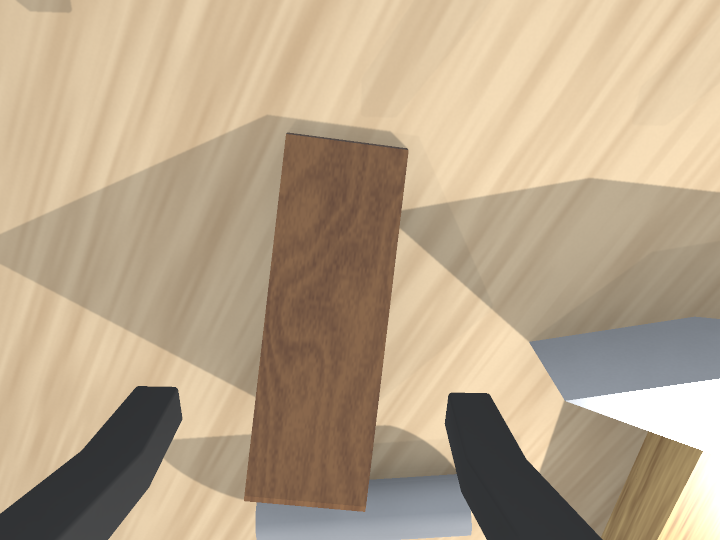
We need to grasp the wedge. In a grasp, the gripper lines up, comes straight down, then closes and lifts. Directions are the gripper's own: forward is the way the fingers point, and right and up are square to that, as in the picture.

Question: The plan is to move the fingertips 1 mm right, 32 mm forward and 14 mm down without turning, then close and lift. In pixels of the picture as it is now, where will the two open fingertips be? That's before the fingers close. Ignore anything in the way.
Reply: (228, 369) and (427, 374)

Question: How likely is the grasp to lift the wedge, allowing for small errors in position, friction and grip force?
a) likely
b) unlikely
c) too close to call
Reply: a
